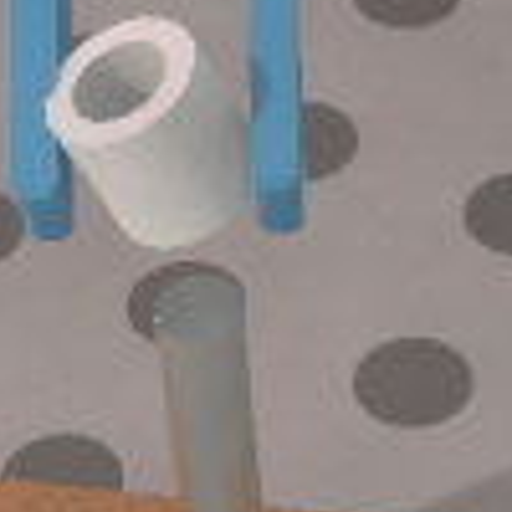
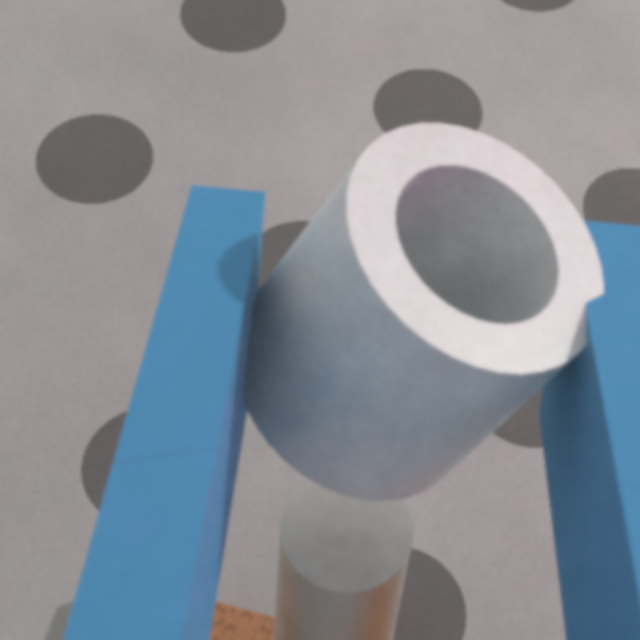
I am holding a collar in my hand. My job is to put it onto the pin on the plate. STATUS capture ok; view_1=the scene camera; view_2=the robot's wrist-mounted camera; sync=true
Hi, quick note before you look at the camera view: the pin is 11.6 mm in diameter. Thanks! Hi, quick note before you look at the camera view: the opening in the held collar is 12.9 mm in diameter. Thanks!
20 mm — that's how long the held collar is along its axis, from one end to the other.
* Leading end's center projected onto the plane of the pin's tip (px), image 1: (205, 312)
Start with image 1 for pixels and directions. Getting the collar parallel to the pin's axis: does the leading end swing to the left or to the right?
Left
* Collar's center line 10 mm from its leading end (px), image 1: (156, 133)
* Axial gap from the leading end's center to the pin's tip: 23.3 mm
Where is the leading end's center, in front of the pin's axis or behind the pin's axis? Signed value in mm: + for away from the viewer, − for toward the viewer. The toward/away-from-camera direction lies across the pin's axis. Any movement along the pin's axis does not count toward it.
-0.8
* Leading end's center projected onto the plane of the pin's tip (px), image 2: (336, 520)
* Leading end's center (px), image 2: (353, 379)
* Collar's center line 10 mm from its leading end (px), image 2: (412, 314)
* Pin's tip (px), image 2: (347, 528)
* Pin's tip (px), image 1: (198, 308)
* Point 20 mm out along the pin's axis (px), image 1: (186, 200)
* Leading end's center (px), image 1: (192, 185)
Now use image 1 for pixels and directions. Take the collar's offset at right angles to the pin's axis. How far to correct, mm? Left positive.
0.9 mm
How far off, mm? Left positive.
-0.9 mm
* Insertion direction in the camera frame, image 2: [-0.09, 0.68, 0.73]
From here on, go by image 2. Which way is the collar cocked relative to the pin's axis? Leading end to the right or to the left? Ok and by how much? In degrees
22° left
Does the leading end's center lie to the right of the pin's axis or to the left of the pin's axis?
Left
